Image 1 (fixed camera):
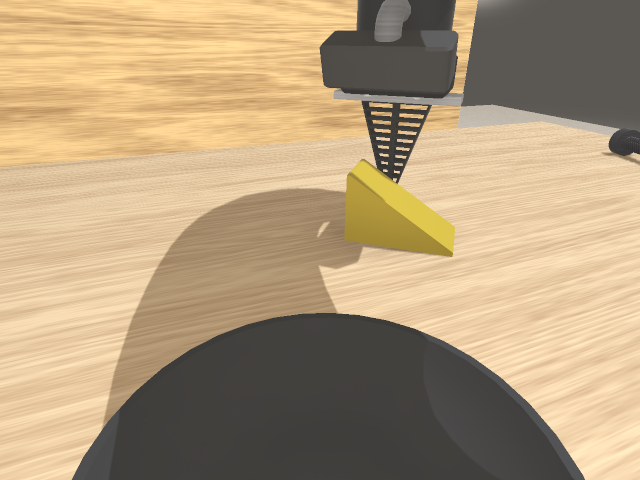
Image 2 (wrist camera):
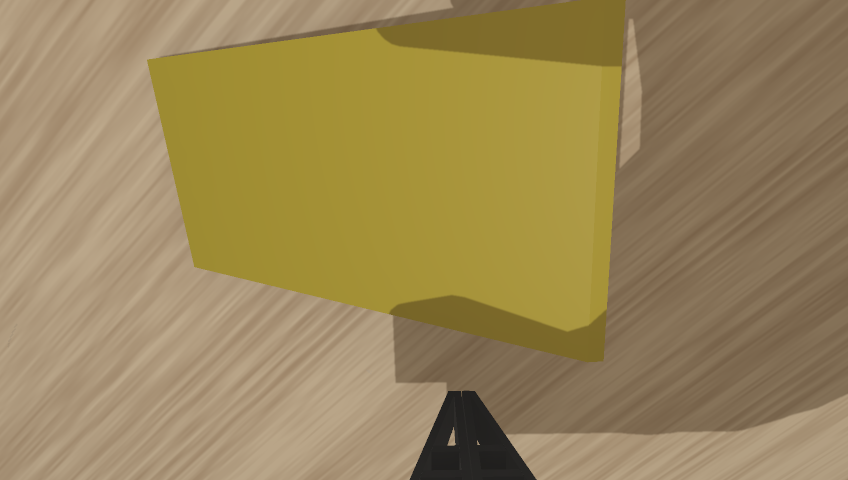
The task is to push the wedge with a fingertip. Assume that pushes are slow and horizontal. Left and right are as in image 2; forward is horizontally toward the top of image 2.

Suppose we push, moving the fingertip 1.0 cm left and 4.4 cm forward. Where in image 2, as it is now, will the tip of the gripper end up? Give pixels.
[417, 214]

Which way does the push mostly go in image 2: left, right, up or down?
up

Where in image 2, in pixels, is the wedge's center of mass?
[400, 167]

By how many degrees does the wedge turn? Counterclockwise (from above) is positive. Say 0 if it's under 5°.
0
